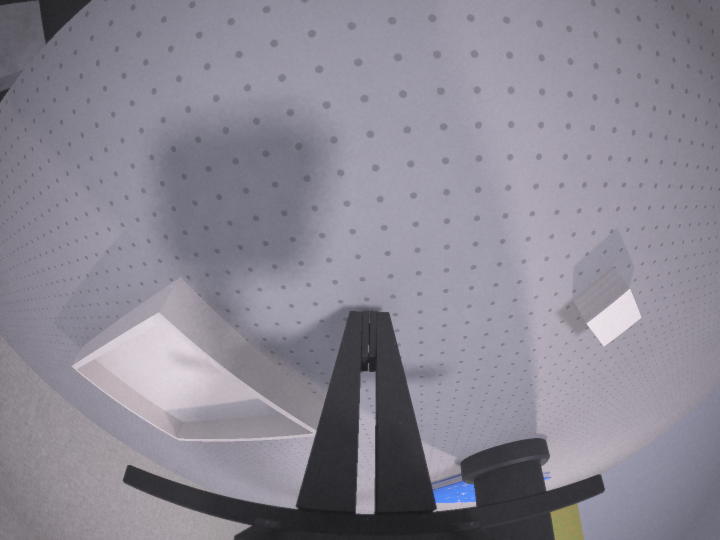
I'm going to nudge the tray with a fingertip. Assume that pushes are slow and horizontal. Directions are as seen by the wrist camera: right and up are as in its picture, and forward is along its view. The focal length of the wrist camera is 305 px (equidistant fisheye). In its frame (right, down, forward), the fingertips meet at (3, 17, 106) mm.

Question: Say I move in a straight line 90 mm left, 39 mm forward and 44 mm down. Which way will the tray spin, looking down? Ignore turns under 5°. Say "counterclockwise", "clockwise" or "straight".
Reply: straight

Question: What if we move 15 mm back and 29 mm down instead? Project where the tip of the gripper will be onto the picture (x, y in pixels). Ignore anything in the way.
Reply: (369, 413)

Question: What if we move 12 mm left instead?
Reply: (334, 318)

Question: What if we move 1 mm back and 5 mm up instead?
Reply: (369, 303)

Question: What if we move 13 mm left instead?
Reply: (333, 318)

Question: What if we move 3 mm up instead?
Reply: (369, 311)
